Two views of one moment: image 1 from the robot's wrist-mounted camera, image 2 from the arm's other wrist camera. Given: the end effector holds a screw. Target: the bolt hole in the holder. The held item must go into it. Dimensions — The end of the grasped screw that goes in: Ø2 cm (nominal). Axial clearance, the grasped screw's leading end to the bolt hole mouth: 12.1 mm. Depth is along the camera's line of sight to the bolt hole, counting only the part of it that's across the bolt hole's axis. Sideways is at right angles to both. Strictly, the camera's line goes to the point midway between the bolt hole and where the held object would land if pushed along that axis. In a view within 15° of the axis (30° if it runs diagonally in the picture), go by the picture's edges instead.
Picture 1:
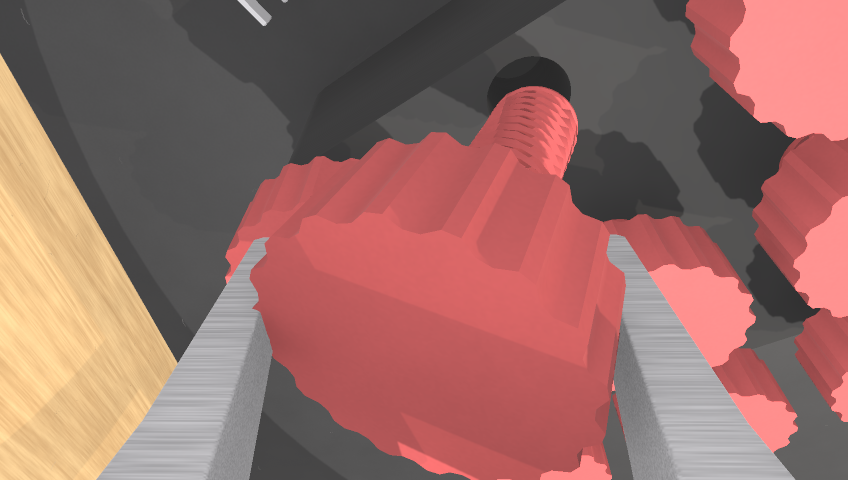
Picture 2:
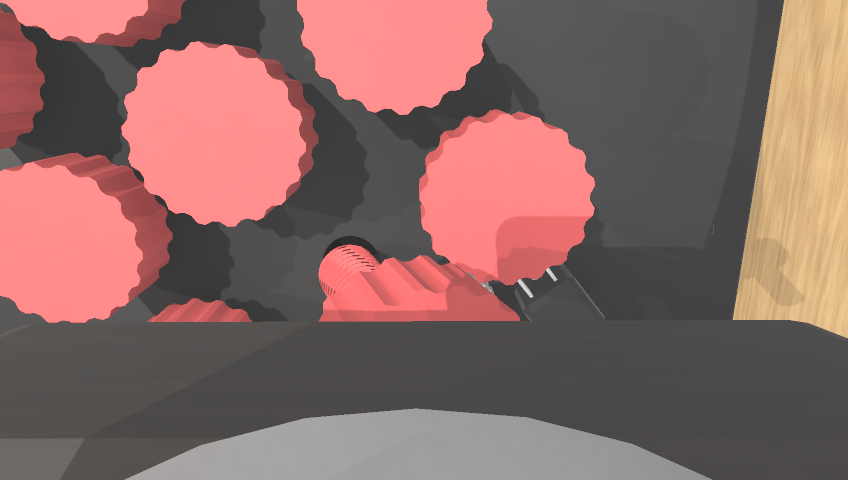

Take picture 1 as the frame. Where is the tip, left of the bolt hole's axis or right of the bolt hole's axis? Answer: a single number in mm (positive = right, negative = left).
-1
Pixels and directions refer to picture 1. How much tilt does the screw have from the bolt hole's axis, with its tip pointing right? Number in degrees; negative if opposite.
19
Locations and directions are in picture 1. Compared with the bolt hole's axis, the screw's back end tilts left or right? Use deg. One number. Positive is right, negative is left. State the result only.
-19
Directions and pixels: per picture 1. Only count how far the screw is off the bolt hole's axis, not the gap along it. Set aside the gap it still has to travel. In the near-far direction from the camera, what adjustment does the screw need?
Move it nearer the camera.
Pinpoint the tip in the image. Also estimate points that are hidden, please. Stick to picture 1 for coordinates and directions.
[535, 125]
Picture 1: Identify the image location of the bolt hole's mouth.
[528, 97]
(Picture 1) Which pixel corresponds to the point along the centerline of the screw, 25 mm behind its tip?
[507, 180]
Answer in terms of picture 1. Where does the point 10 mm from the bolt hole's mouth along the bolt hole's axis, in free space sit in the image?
[534, 115]
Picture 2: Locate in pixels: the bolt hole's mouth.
[351, 263]
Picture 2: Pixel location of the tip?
[347, 271]
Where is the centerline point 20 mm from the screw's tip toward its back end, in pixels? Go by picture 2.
[363, 294]
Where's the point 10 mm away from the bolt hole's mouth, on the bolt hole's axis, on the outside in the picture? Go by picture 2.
[347, 273]
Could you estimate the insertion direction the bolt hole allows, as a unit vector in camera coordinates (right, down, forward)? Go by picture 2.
[0.00, -0.30, 0.95]
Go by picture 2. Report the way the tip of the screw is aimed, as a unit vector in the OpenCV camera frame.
[-0.36, -0.29, 0.89]
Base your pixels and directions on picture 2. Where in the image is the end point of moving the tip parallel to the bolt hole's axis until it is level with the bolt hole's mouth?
[351, 259]
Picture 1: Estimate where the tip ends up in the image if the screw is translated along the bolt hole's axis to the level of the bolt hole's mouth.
[527, 103]
